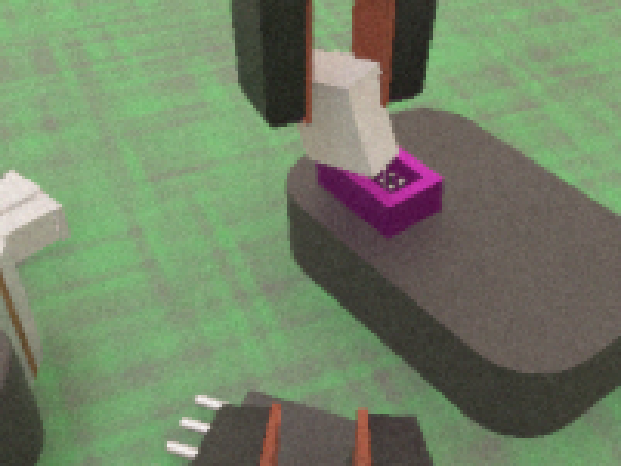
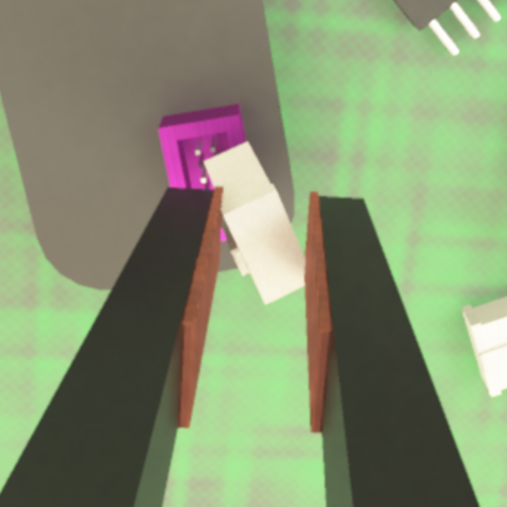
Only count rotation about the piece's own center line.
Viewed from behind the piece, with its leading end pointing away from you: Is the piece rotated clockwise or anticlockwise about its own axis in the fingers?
Anticlockwise
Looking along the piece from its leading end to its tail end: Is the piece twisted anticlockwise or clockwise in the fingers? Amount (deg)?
Clockwise, 24°
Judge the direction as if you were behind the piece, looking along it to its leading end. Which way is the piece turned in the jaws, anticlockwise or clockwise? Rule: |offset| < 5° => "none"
Anticlockwise
